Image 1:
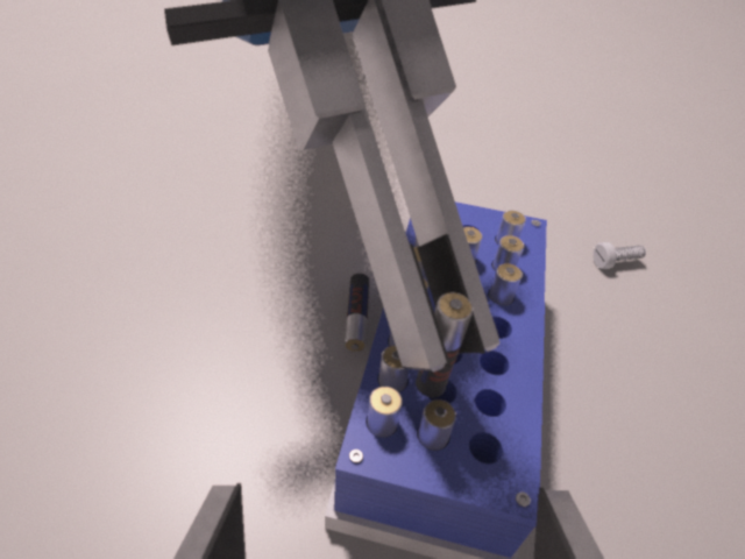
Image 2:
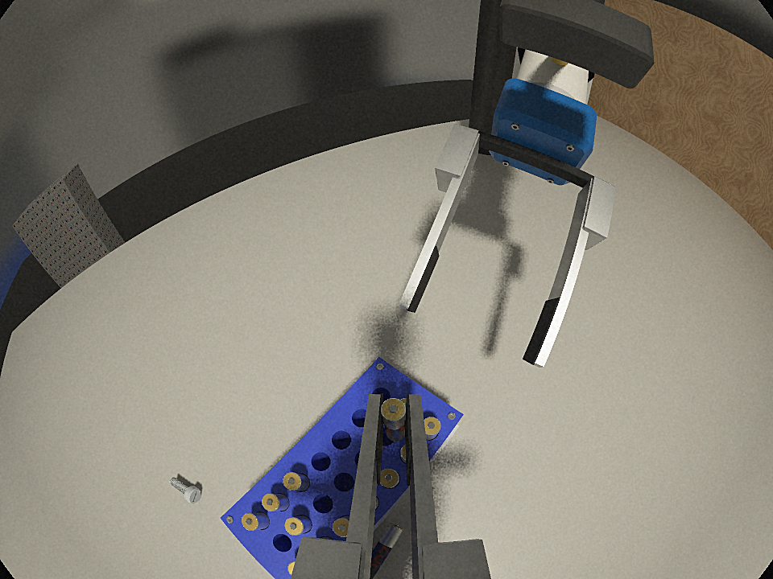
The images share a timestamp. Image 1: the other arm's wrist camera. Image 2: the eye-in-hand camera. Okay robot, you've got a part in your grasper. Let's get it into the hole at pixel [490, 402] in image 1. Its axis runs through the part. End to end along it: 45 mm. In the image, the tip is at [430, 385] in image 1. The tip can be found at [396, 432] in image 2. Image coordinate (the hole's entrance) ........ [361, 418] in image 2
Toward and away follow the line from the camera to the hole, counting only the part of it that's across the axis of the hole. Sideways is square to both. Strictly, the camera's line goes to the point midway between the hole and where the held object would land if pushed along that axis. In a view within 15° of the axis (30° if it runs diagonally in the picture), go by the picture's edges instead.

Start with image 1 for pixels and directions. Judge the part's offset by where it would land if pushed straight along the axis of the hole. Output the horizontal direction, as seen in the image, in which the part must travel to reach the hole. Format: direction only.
right

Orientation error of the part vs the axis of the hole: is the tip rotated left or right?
left
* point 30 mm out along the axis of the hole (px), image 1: [511, 354]
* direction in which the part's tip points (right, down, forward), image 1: [-0.09, 0.67, 0.74]
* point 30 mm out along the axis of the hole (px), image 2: [354, 403]
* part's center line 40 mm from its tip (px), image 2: [393, 412]
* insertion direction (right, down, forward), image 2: [0.05, 0.63, 0.77]
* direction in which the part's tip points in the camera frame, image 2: [0.06, 0.66, 0.75]
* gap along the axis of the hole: 8.9 mm
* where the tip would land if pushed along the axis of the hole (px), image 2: [396, 435]
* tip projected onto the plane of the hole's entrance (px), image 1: [426, 398]
